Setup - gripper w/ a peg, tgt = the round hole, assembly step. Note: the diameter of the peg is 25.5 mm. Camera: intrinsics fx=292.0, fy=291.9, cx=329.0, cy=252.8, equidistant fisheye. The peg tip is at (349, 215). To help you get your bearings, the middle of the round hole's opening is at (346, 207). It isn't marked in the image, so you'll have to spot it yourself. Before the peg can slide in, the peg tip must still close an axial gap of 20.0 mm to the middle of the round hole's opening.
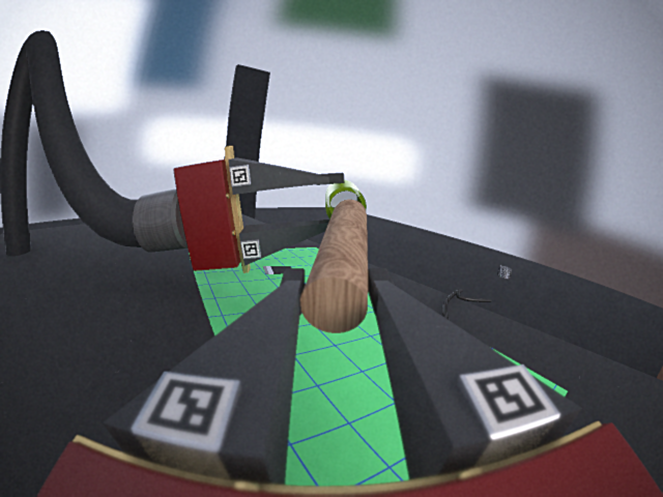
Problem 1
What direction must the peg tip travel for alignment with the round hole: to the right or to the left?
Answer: left

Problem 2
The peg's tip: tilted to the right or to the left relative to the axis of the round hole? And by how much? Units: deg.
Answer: right, 7 deg

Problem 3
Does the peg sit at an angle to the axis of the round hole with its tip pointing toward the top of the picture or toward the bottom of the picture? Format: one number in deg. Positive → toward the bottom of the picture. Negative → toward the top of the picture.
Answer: -3

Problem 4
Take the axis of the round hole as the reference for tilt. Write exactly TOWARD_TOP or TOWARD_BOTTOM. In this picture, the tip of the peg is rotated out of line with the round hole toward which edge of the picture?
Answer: TOWARD_TOP

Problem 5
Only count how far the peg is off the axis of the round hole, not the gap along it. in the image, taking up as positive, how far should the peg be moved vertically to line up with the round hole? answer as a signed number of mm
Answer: +2.6 mm

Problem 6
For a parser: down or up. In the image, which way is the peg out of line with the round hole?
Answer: down

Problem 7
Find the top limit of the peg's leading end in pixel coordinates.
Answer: (350, 199)

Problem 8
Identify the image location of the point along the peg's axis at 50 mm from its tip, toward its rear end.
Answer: (345, 239)

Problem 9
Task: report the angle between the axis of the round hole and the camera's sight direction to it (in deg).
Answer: 12 deg

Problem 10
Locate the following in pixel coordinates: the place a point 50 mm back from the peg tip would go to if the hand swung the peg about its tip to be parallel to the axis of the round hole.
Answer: (356, 235)

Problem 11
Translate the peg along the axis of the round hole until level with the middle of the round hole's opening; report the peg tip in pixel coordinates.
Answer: (347, 210)

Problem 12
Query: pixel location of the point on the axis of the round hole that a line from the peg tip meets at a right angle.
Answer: (348, 212)

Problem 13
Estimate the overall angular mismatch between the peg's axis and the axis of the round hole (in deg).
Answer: 8 deg
